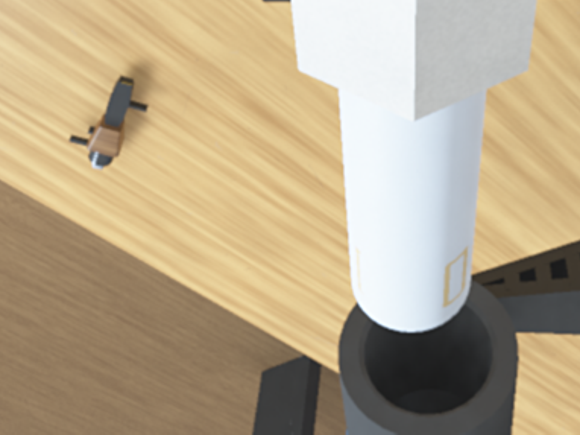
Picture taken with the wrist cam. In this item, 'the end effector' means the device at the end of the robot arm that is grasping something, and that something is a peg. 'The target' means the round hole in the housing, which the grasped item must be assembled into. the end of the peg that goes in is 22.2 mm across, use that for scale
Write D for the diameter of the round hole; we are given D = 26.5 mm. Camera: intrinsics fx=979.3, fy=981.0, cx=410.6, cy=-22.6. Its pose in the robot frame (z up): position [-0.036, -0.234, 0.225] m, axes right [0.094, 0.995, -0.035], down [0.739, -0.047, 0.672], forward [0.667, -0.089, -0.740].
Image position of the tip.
(411, 275)
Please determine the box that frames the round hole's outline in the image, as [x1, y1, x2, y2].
[364, 291, 492, 411]
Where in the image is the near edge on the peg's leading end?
(412, 331)
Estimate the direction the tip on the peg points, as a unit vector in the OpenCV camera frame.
[0.00, 0.74, 0.67]
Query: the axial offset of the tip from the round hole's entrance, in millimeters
26.4 mm
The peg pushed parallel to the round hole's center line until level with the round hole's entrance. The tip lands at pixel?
(414, 349)
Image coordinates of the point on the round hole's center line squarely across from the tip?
(426, 275)
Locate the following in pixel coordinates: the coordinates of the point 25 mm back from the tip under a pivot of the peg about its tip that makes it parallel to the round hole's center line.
(407, 192)
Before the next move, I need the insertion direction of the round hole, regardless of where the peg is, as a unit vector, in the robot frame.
[1.00, -0.07, 0.03]
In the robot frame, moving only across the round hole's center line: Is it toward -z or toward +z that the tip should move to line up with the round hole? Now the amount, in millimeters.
-z, 0.2 mm
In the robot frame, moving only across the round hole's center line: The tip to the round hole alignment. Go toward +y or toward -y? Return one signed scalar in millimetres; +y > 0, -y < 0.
2.9
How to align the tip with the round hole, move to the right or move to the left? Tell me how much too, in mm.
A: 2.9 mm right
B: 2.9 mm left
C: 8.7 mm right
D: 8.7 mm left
A
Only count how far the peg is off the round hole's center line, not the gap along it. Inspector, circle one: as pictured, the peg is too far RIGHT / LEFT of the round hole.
Left
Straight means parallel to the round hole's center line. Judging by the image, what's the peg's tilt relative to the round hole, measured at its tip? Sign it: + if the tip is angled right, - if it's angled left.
-1.5°
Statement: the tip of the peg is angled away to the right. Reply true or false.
false
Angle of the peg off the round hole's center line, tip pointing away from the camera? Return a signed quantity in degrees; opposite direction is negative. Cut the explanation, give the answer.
2.1
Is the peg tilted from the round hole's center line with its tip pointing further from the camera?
Yes
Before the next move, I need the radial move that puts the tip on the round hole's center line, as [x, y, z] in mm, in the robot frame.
[0.2, 2.9, -0.2]
